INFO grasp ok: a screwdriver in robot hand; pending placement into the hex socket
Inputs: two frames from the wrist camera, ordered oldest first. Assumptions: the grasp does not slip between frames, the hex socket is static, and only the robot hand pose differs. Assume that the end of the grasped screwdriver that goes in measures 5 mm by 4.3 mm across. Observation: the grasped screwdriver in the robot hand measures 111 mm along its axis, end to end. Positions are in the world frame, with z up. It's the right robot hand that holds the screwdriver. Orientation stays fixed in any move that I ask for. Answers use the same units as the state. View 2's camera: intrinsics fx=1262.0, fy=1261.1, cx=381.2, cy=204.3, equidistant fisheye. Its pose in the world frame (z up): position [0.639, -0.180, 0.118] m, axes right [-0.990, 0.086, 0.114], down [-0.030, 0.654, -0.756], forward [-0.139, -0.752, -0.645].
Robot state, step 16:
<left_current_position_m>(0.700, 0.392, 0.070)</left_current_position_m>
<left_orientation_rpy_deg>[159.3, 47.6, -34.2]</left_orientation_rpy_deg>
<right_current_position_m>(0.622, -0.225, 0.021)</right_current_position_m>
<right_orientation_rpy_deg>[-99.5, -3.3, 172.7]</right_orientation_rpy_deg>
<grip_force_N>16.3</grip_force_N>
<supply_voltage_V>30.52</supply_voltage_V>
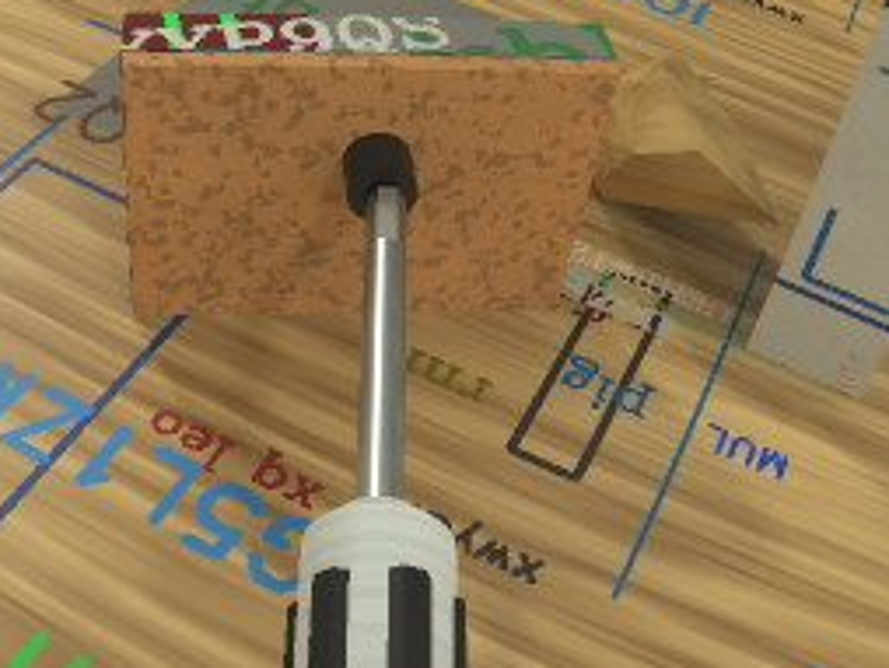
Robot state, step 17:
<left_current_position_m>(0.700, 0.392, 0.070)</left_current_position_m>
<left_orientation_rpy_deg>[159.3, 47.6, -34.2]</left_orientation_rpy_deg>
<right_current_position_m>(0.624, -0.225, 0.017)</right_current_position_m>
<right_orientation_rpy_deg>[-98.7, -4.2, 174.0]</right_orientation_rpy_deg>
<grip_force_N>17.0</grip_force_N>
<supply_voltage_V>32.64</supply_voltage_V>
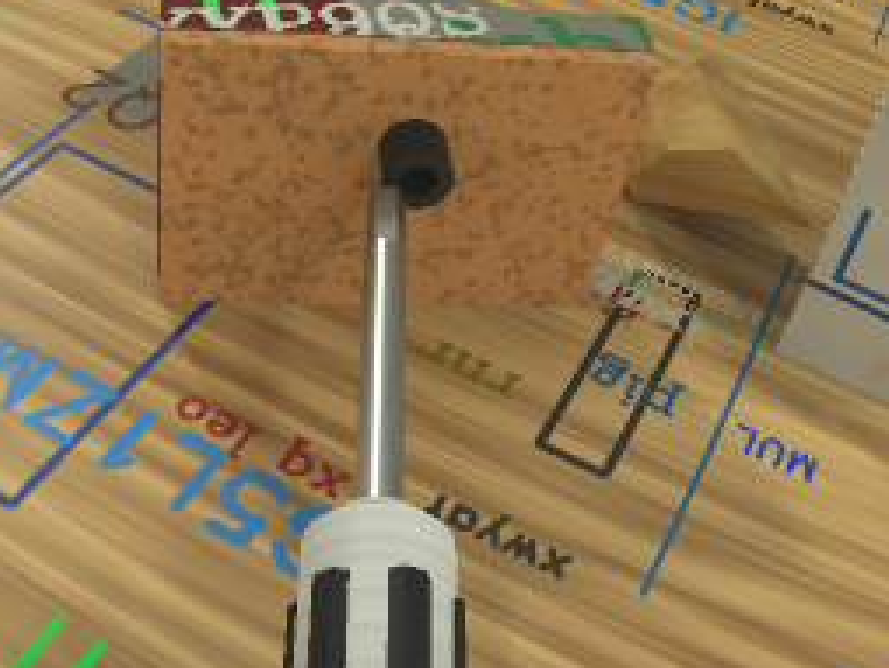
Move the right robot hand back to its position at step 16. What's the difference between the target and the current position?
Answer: (-0.002, 0.000, 0.004)

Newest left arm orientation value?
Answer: [159.3, 47.6, -34.2]
